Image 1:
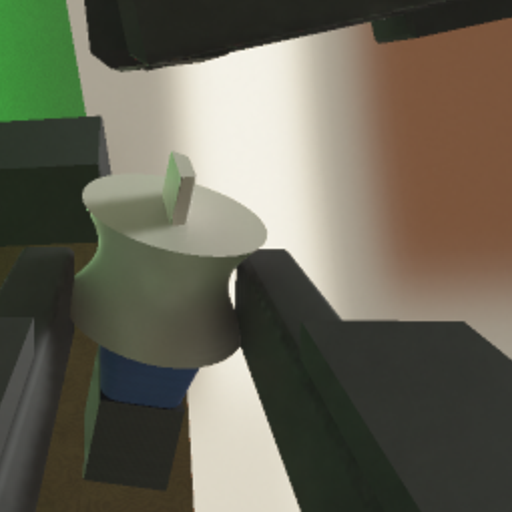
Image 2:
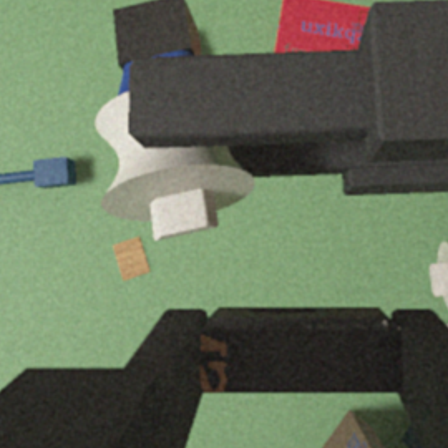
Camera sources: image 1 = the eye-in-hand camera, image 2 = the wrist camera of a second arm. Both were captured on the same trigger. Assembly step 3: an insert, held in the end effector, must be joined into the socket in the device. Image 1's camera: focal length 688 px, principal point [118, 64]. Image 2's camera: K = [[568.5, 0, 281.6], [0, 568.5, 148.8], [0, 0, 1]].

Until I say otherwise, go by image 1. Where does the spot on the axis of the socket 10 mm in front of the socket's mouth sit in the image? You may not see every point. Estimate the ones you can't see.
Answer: [160, 128]
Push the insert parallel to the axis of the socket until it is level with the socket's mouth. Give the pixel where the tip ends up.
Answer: [172, 66]
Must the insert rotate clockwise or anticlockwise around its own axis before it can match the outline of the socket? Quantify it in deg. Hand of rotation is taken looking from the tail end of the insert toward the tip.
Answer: Anticlockwise, 5 degrees
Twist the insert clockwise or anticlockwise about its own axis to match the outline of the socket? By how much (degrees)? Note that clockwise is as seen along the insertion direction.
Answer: Anticlockwise, 5 degrees
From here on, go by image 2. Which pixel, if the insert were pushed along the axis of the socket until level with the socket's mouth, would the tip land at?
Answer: [183, 314]
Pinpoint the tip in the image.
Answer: [185, 232]
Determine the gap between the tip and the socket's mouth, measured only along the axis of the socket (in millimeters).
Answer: 19.3 mm
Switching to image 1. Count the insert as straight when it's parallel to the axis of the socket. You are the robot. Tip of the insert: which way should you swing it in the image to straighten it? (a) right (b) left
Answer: b
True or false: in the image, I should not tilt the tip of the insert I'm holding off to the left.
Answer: False
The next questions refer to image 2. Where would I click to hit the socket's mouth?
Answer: [283, 310]
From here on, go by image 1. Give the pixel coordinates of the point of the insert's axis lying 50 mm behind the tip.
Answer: [135, 389]
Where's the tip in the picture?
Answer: [184, 164]
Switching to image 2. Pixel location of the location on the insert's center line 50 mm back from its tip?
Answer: [162, 60]
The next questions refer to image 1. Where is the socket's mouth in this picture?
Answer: [153, 66]
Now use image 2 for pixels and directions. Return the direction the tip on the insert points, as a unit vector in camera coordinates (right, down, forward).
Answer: [0.19, 0.90, -0.39]
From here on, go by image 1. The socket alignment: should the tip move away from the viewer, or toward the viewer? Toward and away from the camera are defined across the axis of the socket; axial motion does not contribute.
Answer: Toward
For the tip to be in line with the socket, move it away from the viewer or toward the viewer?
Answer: Toward
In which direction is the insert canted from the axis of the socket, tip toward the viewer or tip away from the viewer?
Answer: Toward
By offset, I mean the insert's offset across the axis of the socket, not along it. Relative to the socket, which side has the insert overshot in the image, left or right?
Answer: Right
